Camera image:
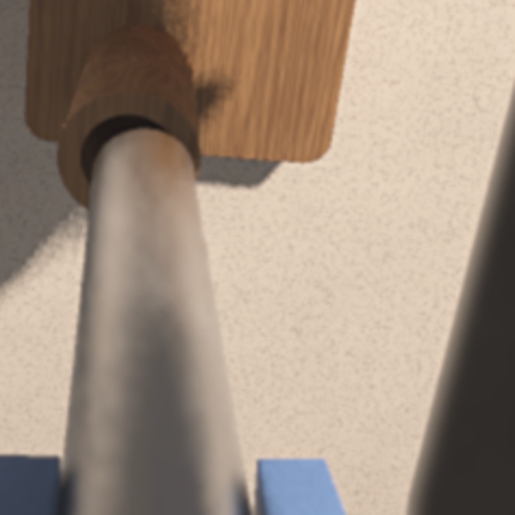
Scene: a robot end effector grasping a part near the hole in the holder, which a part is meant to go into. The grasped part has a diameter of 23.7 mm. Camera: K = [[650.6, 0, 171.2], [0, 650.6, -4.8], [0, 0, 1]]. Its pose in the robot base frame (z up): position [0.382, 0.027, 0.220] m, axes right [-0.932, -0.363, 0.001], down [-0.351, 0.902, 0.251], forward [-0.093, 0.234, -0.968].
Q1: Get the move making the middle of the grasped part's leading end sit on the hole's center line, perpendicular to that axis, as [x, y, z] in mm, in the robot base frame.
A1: [3.5, 1.2, 0.0]
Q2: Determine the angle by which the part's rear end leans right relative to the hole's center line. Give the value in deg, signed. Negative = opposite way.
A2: 3
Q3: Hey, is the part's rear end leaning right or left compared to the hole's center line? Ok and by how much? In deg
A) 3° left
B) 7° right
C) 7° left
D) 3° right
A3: D
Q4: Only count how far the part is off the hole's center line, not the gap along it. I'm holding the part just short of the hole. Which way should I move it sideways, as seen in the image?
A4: Left.
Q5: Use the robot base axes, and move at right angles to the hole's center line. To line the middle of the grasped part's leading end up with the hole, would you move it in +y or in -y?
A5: +y
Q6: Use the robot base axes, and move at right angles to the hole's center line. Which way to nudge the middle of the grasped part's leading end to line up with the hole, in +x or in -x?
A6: +x
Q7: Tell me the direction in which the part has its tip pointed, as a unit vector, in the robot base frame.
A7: [0.07, -0.01, -1.00]
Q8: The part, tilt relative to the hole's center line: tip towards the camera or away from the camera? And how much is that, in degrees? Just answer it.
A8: Towards, 1°
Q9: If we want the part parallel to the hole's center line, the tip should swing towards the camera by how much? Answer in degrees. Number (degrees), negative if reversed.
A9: -1
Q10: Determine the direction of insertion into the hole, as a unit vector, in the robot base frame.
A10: [0.00, 0.00, -1.00]
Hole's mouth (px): (128, 159)
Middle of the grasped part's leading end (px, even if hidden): (143, 171)
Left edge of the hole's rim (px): (80, 154)
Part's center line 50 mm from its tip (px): (148, 336)
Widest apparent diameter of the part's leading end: 85 px
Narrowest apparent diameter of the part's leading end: 75 px
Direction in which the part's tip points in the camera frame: [-0.06, -0.28, 0.96]
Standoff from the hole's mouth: 5.5 mm
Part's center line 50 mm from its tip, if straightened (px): (130, 329)
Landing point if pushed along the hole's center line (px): (144, 159)
